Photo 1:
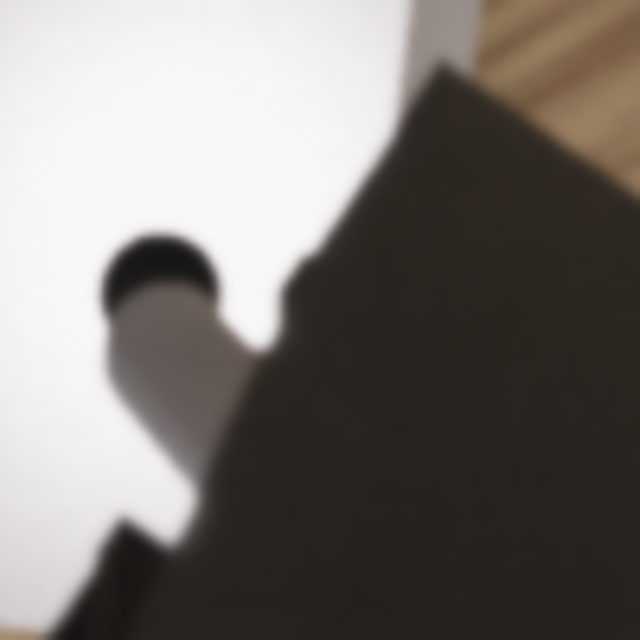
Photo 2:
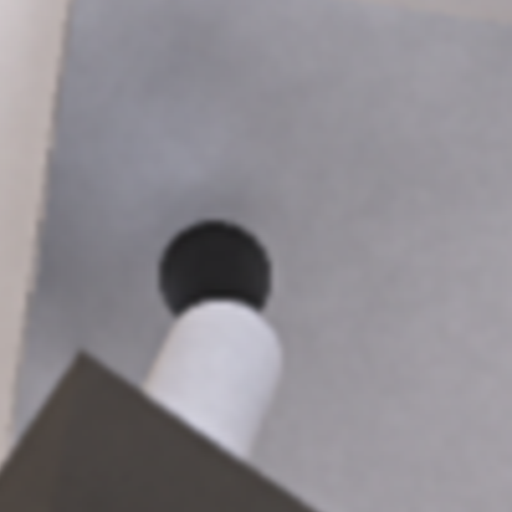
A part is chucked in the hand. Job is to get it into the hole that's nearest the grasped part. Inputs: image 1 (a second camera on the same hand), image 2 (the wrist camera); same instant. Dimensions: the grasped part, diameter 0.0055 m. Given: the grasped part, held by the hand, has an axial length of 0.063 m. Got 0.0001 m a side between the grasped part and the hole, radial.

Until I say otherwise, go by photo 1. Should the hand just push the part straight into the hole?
Not yet. Tilt the part's back end 11° left and 4° farther from the camera, pivoting on its tip. Shift the part 1 mm farther from the camera. Then push it straight in.
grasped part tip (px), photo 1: (165, 354)
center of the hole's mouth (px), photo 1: (160, 293)
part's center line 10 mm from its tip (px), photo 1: (220, 411)
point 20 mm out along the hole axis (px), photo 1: (172, 445)
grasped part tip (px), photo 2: (223, 358)
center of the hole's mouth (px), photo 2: (215, 277)
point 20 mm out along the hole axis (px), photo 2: (228, 389)
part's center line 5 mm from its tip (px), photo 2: (207, 396)
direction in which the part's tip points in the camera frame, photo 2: [0.24, -0.09, 0.97]
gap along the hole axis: 12 mm
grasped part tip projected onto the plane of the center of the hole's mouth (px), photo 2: (216, 295)
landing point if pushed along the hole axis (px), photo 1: (159, 272)
